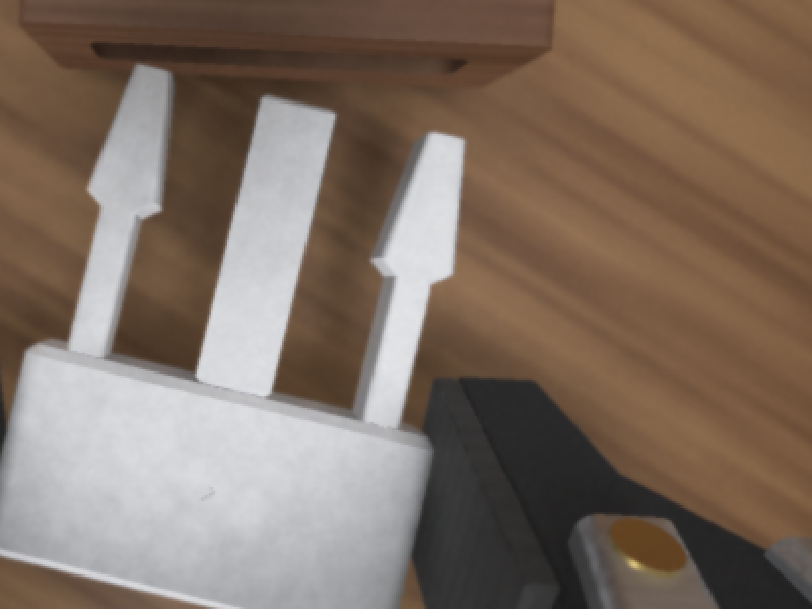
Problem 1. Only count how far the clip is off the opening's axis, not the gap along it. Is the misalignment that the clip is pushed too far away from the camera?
No
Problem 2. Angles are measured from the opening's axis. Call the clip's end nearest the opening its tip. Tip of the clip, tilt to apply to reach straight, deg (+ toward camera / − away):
6°
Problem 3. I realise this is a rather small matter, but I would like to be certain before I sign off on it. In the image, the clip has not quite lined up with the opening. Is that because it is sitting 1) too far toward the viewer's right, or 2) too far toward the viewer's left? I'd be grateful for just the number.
1
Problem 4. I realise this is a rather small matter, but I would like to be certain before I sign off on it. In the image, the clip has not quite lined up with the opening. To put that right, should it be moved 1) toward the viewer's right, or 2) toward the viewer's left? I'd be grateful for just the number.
2
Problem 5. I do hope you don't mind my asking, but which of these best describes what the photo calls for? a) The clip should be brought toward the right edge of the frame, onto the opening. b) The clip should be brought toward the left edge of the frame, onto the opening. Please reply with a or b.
b
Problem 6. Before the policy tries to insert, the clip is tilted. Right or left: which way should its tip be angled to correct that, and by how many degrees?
Left, 10 degrees
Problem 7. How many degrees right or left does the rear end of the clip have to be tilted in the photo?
10° right.
